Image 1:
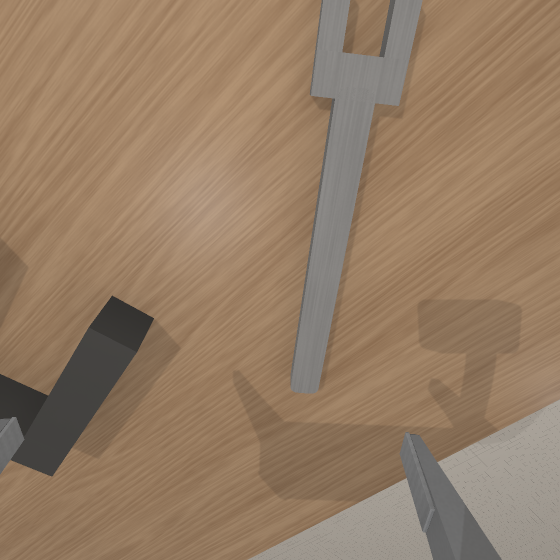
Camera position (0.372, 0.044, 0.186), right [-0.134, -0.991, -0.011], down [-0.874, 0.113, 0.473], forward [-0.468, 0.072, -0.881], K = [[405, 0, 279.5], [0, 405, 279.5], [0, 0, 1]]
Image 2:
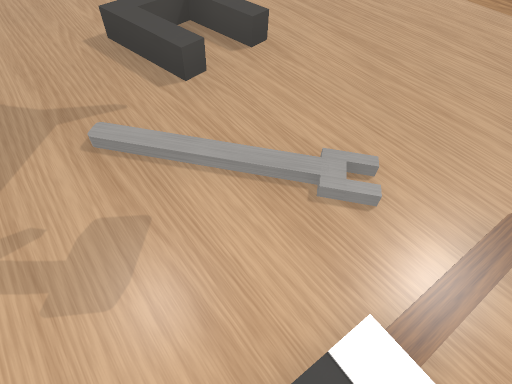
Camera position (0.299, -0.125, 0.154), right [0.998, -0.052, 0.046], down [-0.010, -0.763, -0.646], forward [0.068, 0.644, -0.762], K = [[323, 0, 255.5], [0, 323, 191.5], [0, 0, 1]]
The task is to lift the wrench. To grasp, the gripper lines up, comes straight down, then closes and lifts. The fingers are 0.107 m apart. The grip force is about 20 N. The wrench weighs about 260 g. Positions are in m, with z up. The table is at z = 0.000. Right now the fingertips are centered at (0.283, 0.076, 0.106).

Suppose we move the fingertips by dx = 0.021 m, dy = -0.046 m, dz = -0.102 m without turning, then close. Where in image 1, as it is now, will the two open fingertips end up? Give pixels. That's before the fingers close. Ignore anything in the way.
(218, 214) and (445, 224)

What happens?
It's held firmly, and lifts cleanly.
